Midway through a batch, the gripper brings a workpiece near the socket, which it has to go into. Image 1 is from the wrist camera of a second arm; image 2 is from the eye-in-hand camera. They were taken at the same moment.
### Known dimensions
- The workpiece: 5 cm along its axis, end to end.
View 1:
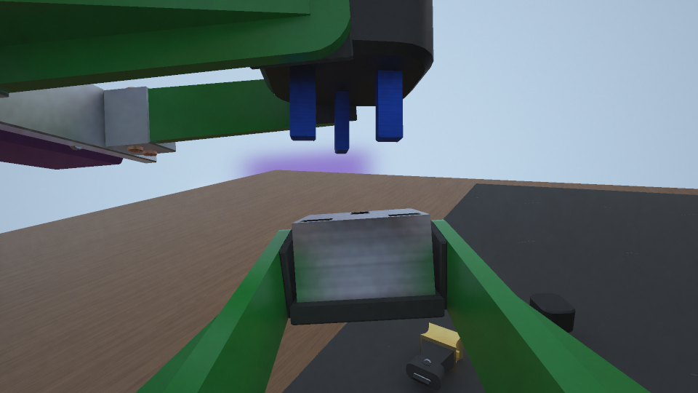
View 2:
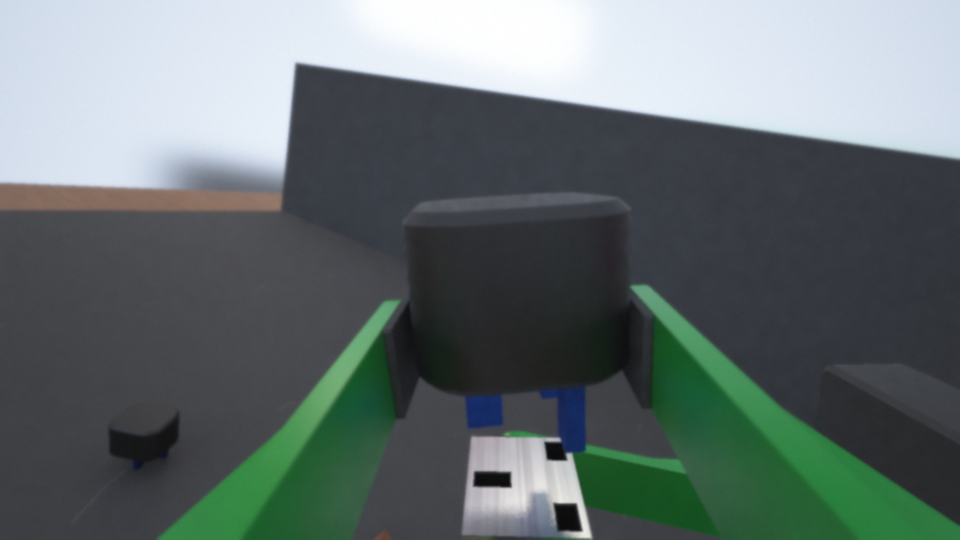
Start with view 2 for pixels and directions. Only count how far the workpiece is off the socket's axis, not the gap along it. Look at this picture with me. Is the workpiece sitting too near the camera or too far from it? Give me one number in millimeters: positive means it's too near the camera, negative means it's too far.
+3.5 mm
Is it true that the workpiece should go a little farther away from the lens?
Yes
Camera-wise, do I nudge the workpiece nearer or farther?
farther
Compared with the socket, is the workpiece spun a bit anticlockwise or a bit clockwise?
anticlockwise
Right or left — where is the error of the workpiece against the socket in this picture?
Left
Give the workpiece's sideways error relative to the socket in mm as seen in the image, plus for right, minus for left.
-1.4 mm
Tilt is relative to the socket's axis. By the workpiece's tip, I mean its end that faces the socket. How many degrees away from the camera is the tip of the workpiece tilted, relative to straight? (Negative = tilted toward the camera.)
-3°
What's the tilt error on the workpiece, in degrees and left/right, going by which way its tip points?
3° right
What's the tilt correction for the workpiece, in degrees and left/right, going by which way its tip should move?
3° left
